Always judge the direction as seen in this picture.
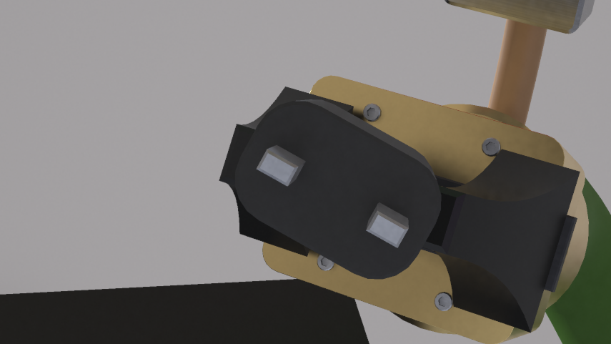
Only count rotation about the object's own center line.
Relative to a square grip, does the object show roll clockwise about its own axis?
yes
